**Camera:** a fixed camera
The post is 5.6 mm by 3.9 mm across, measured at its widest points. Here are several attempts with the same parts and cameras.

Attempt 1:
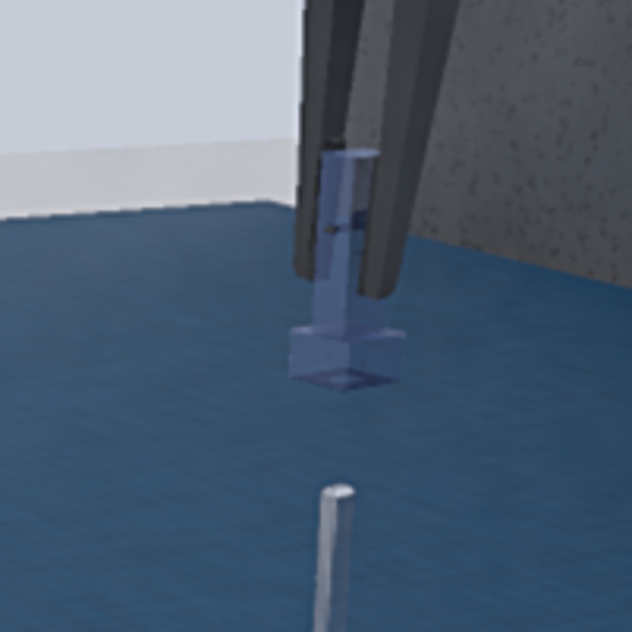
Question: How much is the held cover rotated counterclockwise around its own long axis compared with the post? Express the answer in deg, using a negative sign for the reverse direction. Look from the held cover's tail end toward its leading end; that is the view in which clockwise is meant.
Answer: 0
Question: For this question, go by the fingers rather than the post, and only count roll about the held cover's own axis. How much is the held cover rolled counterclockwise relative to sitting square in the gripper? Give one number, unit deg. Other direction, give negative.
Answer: -5
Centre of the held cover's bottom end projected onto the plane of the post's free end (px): [338, 487]
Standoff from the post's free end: 21 mm

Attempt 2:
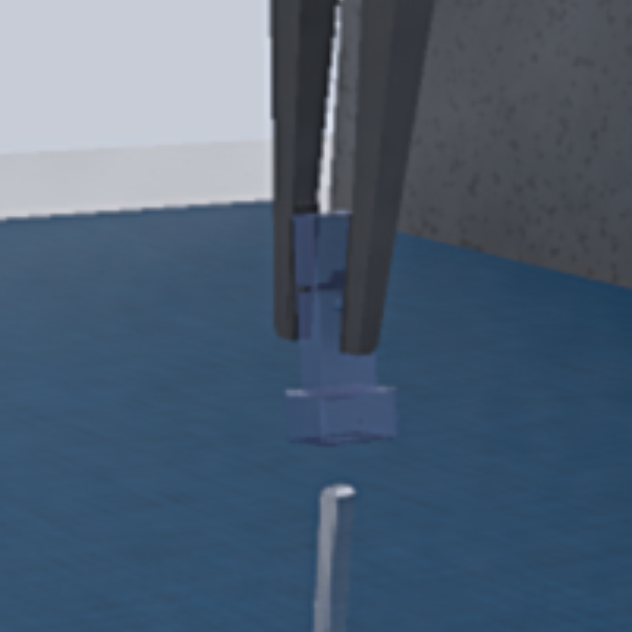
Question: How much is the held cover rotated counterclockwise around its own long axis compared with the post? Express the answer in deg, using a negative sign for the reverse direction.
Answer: -17
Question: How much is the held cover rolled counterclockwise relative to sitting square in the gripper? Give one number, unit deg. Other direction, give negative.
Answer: -17
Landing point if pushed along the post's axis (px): [338, 487]
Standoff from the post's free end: 9 mm

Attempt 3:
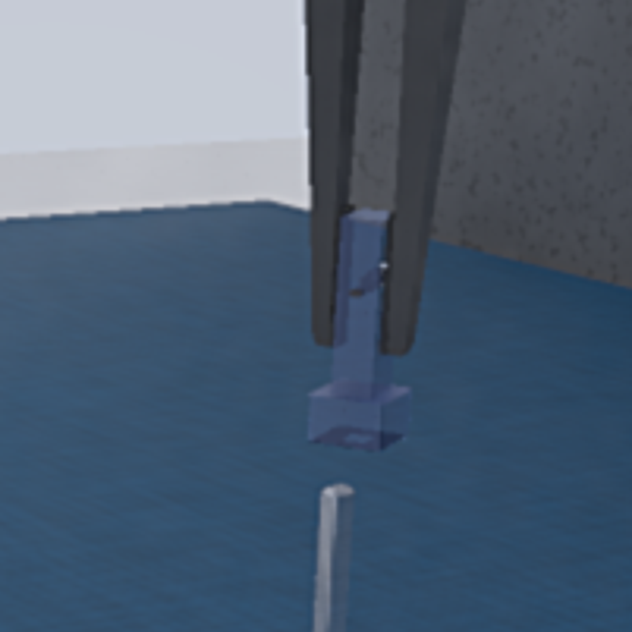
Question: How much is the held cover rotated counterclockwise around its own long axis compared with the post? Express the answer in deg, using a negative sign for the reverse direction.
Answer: +22
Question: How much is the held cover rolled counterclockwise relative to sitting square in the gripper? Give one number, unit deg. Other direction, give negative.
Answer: 0
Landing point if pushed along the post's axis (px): [355, 487]
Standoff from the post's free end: 9 mm
